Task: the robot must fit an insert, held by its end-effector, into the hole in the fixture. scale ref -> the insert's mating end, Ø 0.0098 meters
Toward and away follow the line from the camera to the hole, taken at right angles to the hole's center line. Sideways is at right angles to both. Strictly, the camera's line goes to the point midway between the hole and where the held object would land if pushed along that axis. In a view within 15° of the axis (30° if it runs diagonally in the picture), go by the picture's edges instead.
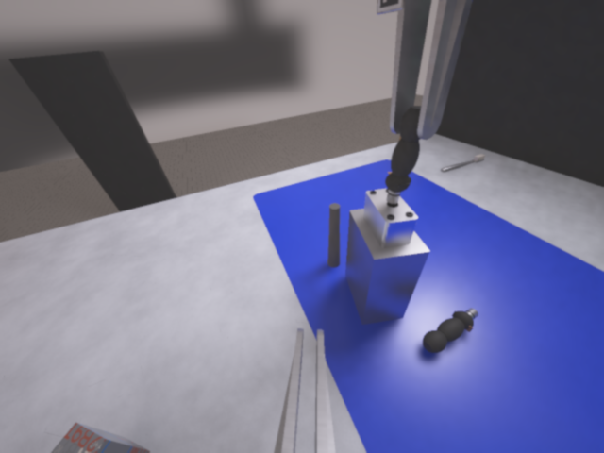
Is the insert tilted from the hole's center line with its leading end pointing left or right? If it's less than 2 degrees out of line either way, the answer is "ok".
left
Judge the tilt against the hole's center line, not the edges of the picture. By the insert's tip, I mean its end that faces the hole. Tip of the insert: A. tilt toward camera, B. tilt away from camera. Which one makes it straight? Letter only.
B
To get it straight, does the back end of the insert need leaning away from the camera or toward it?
Toward the camera
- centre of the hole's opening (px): [392, 204]
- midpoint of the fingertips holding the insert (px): [412, 135]
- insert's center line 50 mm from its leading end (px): [409, 140]
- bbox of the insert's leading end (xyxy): [386, 197, 397, 203]
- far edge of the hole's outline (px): [393, 201]
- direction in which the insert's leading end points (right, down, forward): [0.00, 0.78, 0.62]
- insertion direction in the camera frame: [0.08, 0.77, 0.63]
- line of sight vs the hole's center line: 57.2 degrees
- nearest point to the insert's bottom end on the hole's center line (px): [393, 201]
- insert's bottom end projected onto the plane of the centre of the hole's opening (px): [391, 203]
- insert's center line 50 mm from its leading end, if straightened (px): [404, 141]
